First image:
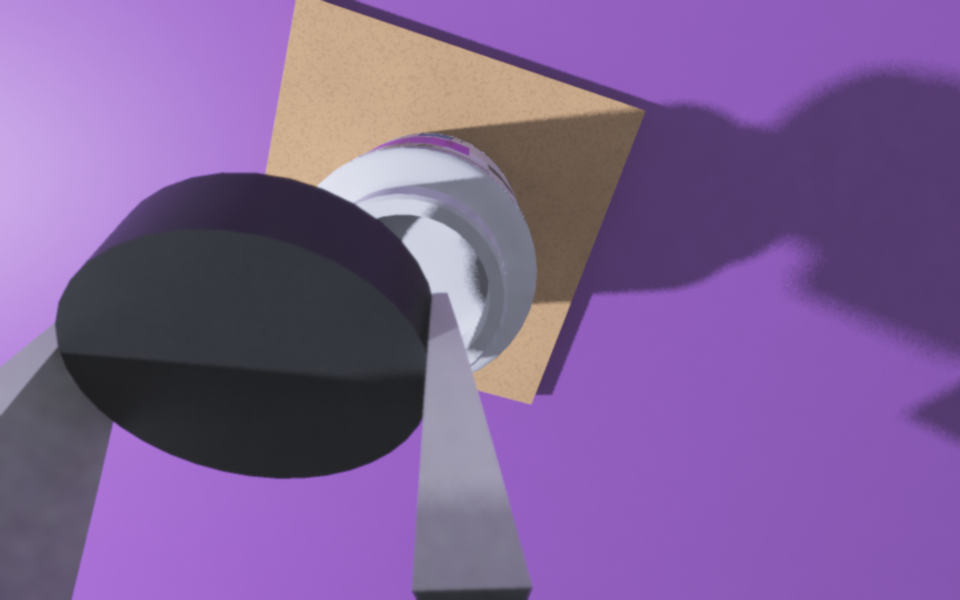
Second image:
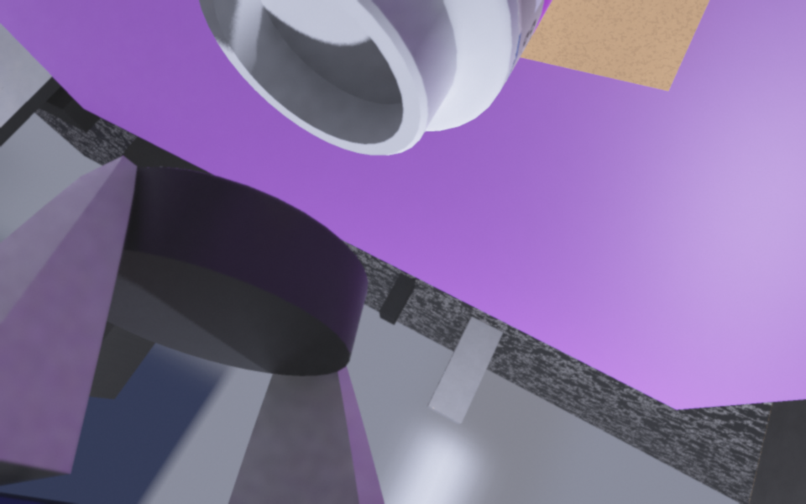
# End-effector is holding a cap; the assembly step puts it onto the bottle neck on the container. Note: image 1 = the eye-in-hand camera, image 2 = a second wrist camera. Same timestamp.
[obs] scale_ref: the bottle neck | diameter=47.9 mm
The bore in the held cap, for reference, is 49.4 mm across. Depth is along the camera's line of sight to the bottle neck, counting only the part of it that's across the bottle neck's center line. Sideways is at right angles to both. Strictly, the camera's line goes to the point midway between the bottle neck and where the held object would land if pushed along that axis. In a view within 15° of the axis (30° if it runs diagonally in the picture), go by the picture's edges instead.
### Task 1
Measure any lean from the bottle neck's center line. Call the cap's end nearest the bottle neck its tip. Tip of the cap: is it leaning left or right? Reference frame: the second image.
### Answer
Left.

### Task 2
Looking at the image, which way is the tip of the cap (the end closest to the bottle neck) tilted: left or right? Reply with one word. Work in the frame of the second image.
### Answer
left

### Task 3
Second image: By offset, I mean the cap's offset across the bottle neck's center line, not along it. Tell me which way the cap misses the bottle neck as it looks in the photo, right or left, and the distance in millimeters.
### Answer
Right, 9.8 millimeters

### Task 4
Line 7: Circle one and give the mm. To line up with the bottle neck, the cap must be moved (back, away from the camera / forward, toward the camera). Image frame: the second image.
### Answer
Forward, toward the camera, 17.0 mm

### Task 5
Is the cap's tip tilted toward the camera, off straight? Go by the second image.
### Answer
No.
